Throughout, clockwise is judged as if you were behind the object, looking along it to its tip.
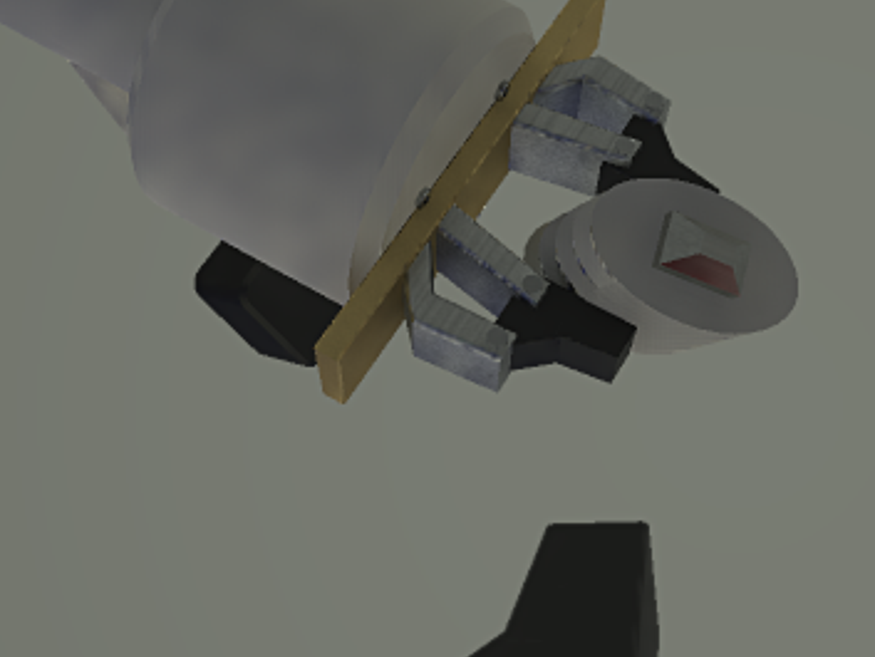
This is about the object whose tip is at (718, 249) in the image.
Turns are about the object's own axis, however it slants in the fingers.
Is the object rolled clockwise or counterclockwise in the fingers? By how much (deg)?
clockwise, 19 degrees
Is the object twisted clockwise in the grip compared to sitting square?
yes
